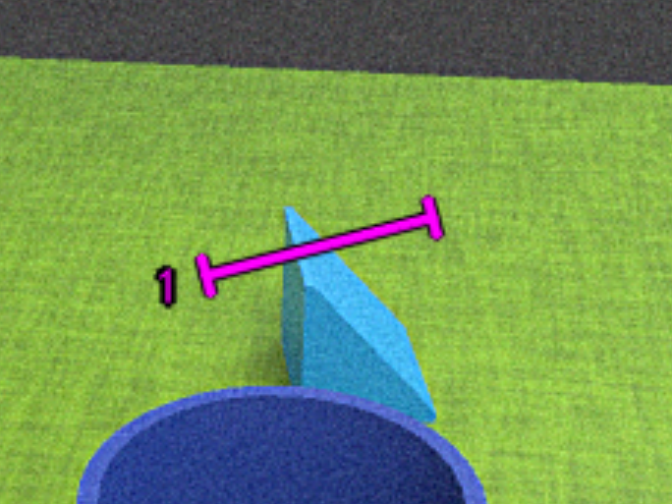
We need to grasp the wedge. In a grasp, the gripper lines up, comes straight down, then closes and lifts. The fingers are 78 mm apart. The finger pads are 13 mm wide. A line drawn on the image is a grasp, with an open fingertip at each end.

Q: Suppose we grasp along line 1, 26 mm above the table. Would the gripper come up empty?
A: Yes.
